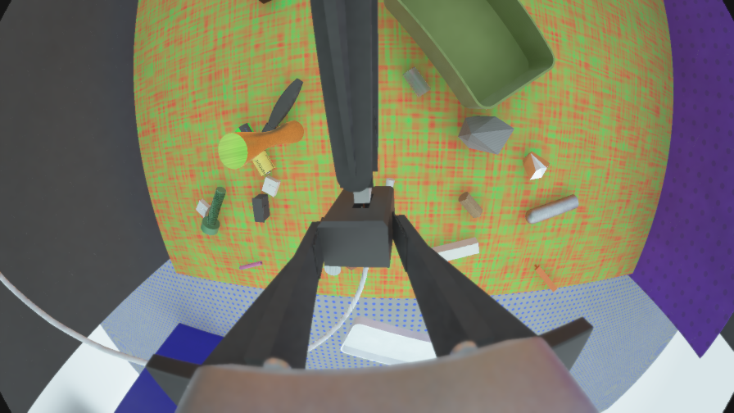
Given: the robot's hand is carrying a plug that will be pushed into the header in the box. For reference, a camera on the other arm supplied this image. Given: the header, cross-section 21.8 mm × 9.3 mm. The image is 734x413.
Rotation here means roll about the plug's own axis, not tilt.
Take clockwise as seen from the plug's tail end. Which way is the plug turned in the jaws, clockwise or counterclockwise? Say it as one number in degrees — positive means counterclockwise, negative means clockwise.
3.9

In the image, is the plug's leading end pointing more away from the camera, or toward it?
away

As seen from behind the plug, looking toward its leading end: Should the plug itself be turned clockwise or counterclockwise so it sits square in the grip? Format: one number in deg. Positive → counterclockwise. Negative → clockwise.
-3.9

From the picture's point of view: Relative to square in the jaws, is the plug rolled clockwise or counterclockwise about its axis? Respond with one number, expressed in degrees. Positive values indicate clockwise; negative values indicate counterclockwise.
-3.9
